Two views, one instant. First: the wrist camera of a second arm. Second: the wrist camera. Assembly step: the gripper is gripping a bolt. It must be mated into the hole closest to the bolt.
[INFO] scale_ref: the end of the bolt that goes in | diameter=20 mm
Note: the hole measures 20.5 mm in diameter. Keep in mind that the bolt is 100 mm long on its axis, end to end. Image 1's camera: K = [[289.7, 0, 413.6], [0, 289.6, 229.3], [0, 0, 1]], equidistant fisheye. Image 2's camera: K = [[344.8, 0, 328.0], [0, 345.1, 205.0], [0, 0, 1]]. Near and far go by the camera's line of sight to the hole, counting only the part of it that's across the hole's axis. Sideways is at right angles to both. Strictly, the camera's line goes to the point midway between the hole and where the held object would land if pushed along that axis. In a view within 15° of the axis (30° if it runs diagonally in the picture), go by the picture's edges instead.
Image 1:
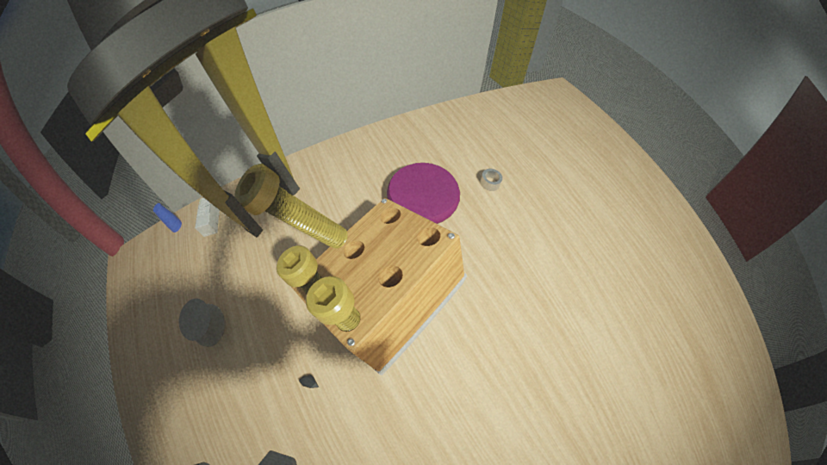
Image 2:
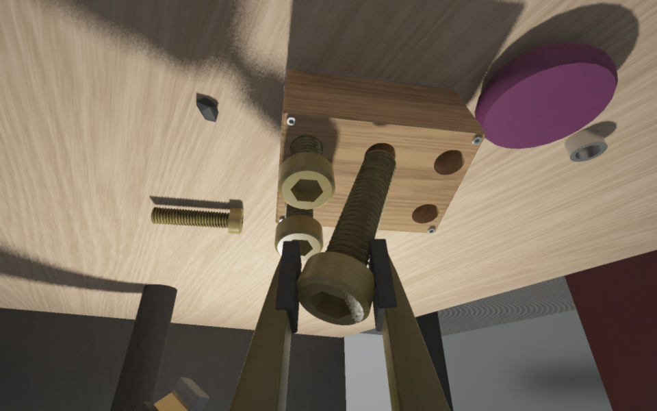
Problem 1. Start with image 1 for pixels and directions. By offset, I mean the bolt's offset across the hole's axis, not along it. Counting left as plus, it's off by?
6.0 mm
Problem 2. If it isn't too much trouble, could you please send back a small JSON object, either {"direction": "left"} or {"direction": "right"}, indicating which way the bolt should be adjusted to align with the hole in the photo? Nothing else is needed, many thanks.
{"direction": "right"}
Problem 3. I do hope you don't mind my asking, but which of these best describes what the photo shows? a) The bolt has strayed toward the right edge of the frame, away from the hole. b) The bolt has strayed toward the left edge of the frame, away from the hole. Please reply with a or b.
b
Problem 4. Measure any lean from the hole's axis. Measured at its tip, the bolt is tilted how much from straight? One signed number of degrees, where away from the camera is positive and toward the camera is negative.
+8°
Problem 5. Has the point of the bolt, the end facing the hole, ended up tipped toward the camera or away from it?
Away from it
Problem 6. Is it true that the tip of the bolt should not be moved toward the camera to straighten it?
No
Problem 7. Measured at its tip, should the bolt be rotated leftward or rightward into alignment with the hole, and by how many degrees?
Leftward, 19°
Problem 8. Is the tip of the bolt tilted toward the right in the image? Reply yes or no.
yes
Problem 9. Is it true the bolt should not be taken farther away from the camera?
Yes
